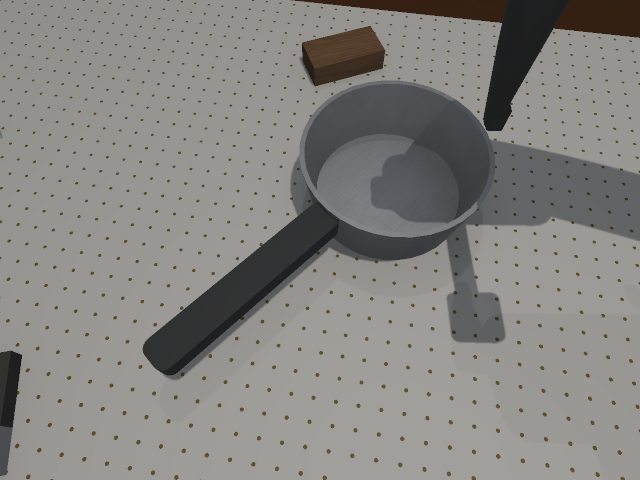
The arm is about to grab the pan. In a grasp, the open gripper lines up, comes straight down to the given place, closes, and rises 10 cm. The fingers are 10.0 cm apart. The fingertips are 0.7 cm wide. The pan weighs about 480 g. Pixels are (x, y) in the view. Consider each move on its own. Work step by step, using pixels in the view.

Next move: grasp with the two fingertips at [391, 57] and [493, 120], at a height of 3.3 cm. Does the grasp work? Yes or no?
Way in: clear.
Between the pads: nothing. They close 1.7 cm to the side of it.
Answer: No

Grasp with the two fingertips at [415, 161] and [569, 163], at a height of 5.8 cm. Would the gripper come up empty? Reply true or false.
Way in: clear.
Between the pads: nothing. They close 0.7 cm short of it.
Answer: true
